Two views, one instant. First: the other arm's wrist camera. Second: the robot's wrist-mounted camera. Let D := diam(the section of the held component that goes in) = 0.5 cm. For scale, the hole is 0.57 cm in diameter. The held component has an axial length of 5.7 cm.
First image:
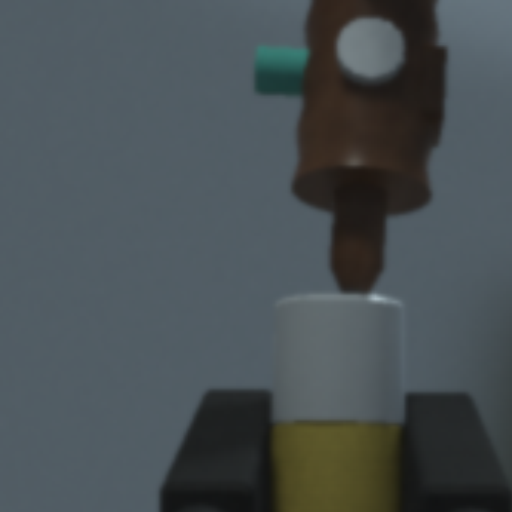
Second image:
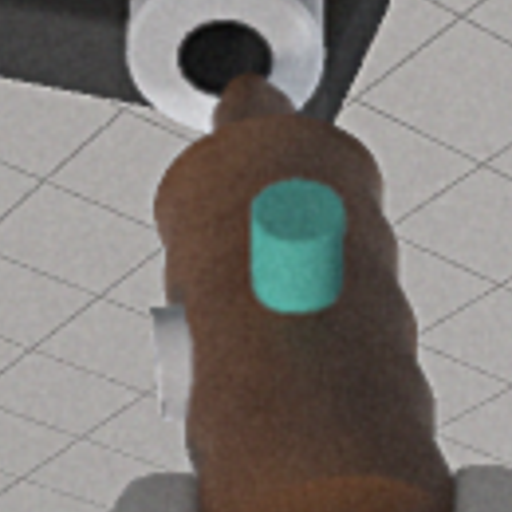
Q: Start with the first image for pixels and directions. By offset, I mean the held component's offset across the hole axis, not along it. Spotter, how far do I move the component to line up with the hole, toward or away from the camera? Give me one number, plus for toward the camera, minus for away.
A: +1.3 mm
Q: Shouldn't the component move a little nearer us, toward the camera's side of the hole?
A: Yes
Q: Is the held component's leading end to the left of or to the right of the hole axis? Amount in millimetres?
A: 1.3 mm right
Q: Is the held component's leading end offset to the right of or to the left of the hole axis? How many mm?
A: 1.3 mm right
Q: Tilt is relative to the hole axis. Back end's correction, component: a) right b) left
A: b
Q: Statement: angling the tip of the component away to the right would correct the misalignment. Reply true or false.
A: true
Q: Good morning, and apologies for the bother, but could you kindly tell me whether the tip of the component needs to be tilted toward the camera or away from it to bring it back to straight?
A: Away
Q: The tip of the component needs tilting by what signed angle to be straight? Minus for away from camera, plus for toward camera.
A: -8°
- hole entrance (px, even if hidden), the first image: (339,303)
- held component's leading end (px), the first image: (354,292)
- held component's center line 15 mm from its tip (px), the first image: (364,138)
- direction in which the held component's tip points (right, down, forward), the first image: [-0.06, 0.94, -0.32]
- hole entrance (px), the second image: (225,59)
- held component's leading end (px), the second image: (248,90)
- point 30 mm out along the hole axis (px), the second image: (211,438)
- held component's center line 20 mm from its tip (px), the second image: (295,342)
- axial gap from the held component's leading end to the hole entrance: 1.2 mm
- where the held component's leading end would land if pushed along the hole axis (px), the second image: (248,78)
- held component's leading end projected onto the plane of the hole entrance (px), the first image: (354,306)
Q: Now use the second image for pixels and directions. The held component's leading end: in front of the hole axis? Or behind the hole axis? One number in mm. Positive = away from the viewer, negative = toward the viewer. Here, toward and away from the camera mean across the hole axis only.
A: +1.3
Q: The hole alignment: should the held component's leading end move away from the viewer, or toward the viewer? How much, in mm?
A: 1.3 mm toward
